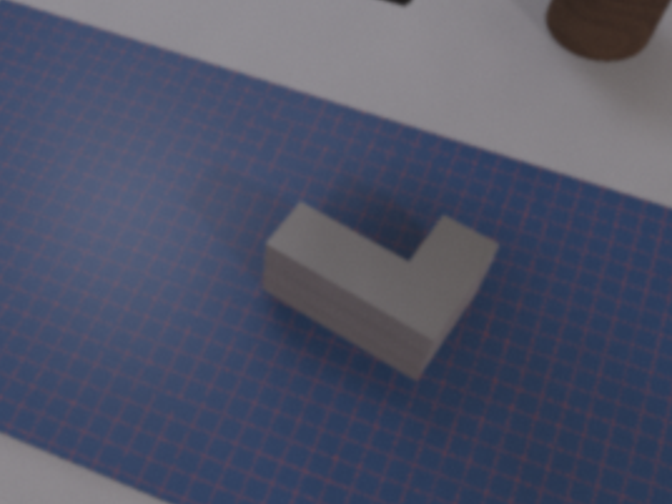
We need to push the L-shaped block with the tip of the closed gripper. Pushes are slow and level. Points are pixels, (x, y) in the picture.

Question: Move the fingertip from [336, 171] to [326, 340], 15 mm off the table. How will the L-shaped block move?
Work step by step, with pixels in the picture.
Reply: In the picture, it goes mostly down.
The center of mass is at [381, 287].
The push's line passes left of the center of mass.
Pushing down, left of the center of mass, turns it counterclockwise.
Answer: It slides, and turns counterclockwise by about 70° (seen from above).
